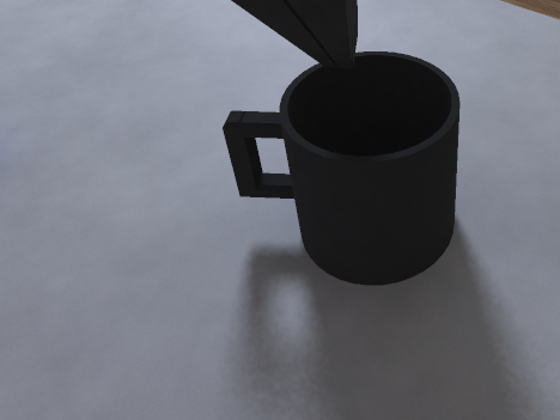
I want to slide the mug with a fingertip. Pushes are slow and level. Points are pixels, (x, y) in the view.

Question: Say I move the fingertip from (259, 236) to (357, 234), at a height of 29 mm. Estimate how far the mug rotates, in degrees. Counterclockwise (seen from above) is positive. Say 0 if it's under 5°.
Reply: 23
